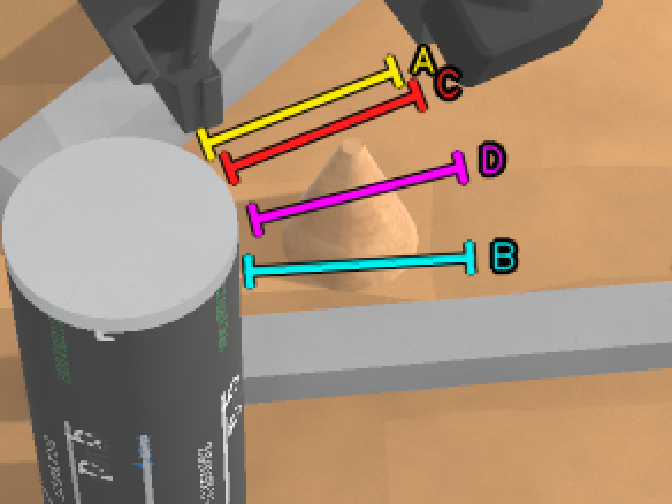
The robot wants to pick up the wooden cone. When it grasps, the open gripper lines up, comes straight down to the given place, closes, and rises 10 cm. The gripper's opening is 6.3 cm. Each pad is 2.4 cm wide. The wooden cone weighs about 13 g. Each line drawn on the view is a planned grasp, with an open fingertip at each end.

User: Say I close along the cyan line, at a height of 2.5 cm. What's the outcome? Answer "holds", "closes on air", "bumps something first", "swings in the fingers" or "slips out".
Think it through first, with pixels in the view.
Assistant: Open fingertips: (249, 271) and (470, 257)
Way in: clear.
Between the pads: nothing. They close 0.8 cm to the side of it.
Answer: closes on air
